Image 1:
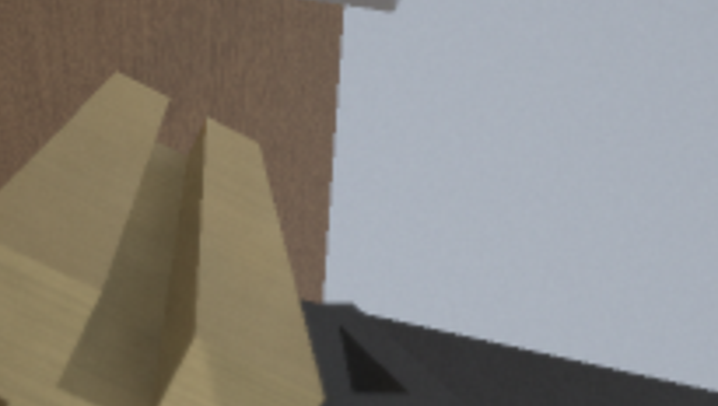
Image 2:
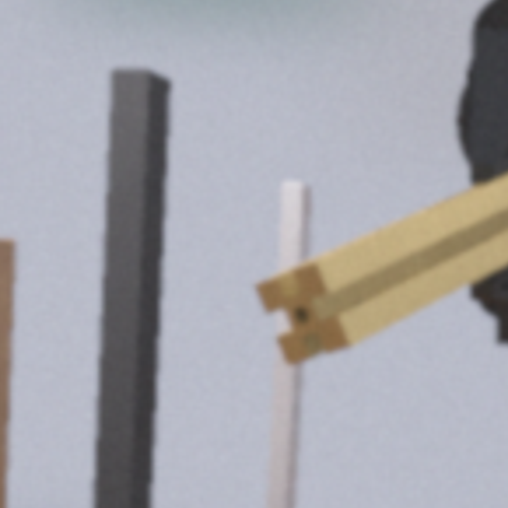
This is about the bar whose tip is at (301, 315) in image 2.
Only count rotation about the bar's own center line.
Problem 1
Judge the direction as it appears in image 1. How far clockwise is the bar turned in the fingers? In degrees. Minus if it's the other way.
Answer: 26

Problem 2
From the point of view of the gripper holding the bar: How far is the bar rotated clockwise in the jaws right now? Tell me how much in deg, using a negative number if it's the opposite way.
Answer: 26

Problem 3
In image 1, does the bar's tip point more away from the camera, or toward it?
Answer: away
